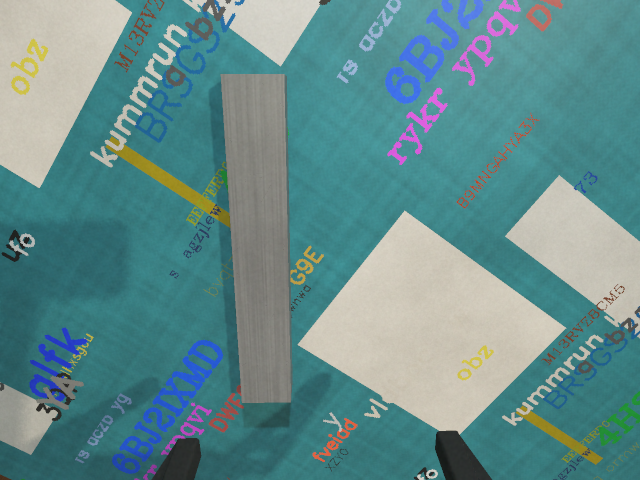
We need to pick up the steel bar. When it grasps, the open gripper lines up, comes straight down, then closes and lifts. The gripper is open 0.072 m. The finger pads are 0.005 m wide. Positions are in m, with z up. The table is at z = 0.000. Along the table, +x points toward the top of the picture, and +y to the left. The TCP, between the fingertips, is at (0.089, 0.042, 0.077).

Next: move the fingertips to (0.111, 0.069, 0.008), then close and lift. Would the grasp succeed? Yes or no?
Yes

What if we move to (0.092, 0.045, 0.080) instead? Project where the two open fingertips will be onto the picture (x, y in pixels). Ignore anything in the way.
(187, 450) and (429, 443)

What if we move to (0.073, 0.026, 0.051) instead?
(264, 426) and (455, 421)

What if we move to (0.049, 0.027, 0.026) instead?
(270, 429) and (430, 425)

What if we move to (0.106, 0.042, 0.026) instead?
(227, 316) and (404, 312)

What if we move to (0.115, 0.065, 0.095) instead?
(78, 423) and (371, 415)

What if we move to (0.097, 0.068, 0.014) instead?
(174, 322) and (338, 318)

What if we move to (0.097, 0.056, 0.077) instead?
(150, 428) and (390, 421)
